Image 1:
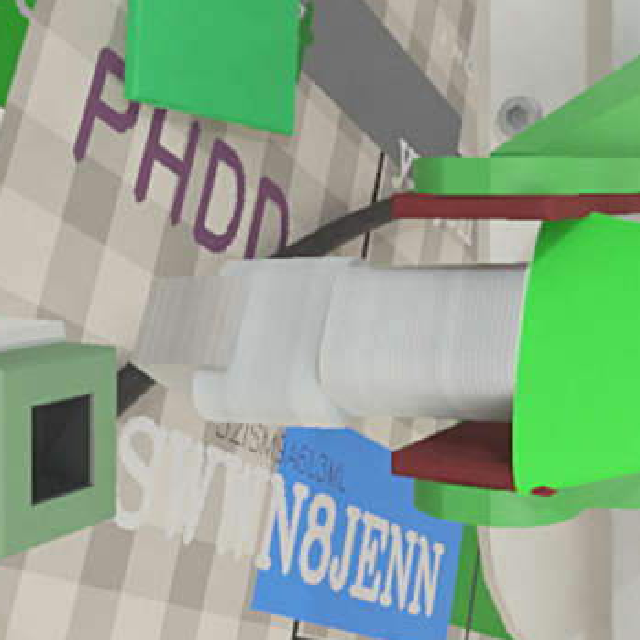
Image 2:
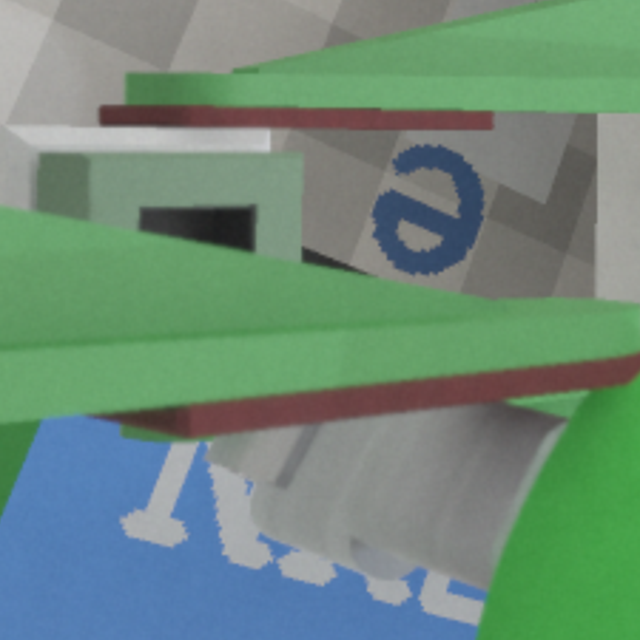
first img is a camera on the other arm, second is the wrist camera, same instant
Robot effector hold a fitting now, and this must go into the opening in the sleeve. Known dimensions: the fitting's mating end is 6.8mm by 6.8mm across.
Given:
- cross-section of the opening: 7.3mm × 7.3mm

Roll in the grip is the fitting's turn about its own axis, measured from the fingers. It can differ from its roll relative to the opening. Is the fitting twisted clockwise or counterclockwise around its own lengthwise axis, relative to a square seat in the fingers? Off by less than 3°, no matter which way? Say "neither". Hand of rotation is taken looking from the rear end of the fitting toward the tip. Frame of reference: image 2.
Clockwise

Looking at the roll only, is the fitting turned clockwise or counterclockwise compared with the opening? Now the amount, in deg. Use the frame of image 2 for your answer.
Clockwise, 29.6°

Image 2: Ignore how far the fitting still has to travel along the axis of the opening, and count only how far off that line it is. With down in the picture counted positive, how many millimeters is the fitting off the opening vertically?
9 mm

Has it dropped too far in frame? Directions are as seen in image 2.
Yes

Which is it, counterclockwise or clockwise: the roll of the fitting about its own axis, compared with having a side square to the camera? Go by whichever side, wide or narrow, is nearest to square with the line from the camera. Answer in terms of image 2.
Clockwise

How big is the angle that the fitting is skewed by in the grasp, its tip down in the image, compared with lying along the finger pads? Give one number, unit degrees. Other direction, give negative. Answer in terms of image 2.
-3.2
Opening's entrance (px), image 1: x=63, y=447
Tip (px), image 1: x=164, y=338
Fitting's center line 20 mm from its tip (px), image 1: x=410, y=341
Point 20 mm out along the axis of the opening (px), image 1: x=282, y=478
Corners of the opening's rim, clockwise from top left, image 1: x=32, y=408, x=92, y=395, x=92, y=483, x=33, y=503
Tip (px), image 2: x=276, y=427
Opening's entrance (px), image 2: x=198, y=266
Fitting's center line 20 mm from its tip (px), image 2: x=471, y=488
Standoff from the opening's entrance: 10 mm
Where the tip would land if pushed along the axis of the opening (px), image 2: x=195, y=411
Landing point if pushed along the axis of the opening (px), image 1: x=64, y=330
